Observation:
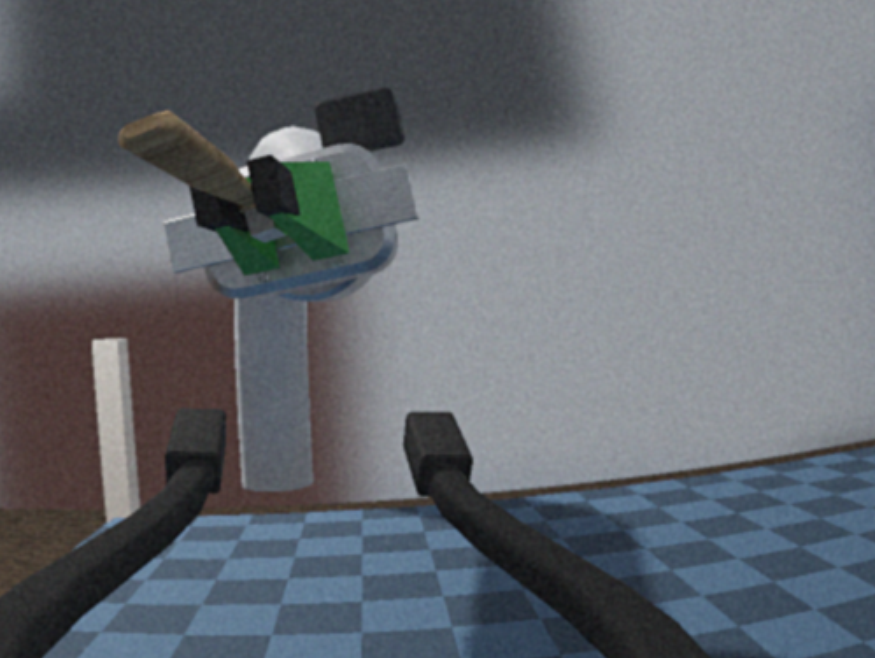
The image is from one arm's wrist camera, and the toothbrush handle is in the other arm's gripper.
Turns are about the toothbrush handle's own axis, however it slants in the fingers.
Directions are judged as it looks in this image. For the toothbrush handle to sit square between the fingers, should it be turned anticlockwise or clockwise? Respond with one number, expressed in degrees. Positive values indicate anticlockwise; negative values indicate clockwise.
-5.6

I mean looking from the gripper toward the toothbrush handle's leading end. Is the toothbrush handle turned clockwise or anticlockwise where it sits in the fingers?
clockwise
